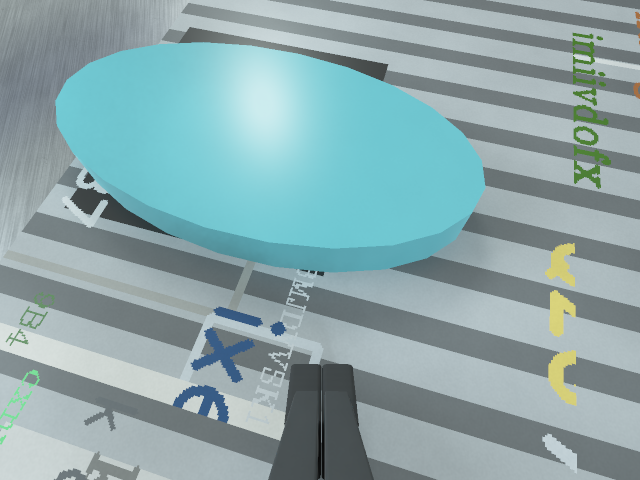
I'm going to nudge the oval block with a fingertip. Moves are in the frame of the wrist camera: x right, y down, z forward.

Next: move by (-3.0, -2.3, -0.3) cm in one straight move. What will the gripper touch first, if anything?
Nothing
